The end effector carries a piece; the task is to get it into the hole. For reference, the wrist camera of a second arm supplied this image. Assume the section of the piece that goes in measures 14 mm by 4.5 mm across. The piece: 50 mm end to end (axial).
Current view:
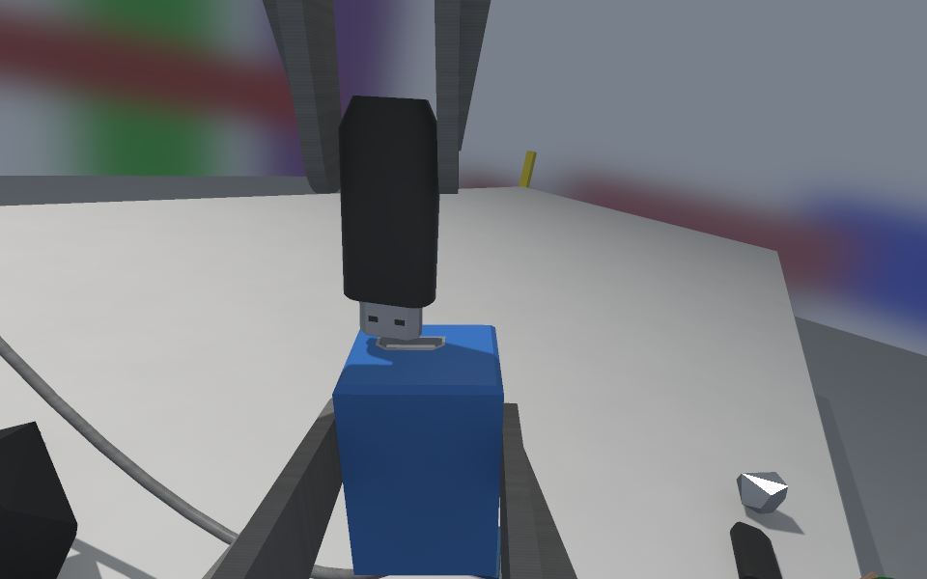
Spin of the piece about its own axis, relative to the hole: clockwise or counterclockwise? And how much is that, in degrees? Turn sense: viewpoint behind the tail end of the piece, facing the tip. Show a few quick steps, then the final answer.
Across its tip, its midline runs from (360, 329) to (419, 338)
Matched to the hole, that would run from (358, 332) to (420, 335)
So it's rolled about 12° clockwise
Answer: Clockwise, 12°
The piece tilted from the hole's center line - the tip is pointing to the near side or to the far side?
Near side
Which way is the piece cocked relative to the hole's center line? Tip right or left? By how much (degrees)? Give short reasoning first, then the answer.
Tip at (389, 334)
50 mm back along its center line: (390, 99)
If it were straight, that would be at (375, 98)
The difference has a component of 15.1 px right
At about 5.32 px/mm, that's 15.1 / 5.32 = 2.8 mm
Its tail end leans asin(2.8 / 50) = 3° that way, so its tip points left
Answer: Left, 3°
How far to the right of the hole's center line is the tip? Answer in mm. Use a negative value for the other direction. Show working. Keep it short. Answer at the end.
Tip at (389, 334), hole at (410, 343)
Gap along the axis ≈ 2.5 mm
Pushed straight in, it lands at (390, 343)
Its miss has a component of 20.3 px left
Scale that way ≈ 4.38 px/mm
Offset = 20.3 / 4.38 = 4.6 mm
Answer: -4.6
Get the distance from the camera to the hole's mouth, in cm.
11.3 cm
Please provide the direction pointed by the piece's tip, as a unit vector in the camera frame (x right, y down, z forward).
[-0.06, 0.94, 0.35]
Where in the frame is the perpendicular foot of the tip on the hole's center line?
(410, 333)
